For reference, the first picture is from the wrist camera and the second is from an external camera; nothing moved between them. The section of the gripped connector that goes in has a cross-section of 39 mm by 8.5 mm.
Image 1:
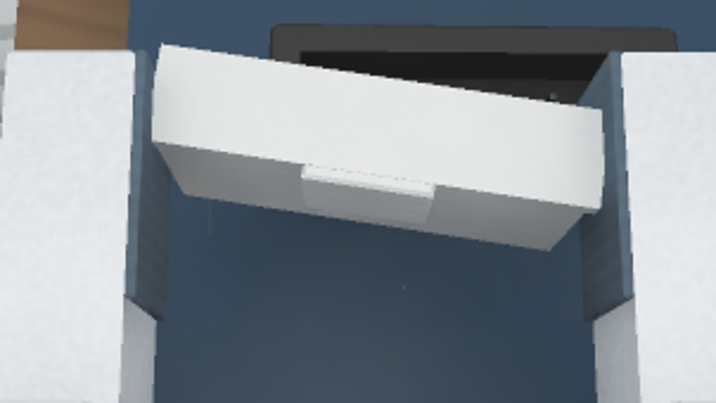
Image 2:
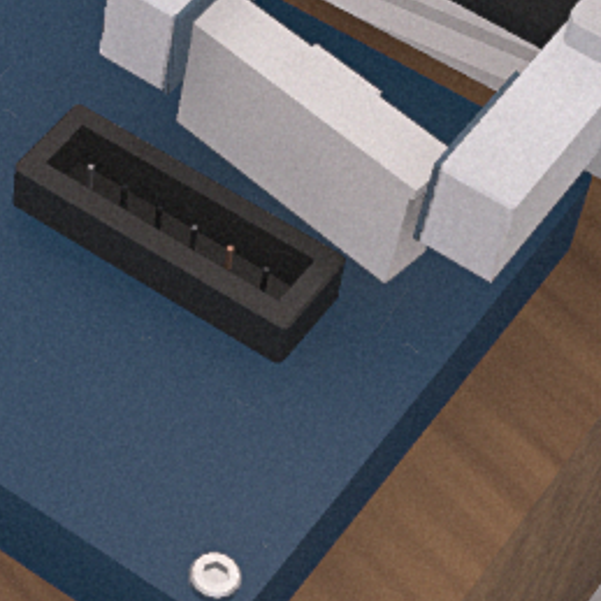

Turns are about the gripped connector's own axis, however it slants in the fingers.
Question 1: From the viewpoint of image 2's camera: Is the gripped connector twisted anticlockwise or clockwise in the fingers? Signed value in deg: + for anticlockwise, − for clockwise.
-9

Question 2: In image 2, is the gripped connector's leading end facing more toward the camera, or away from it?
away
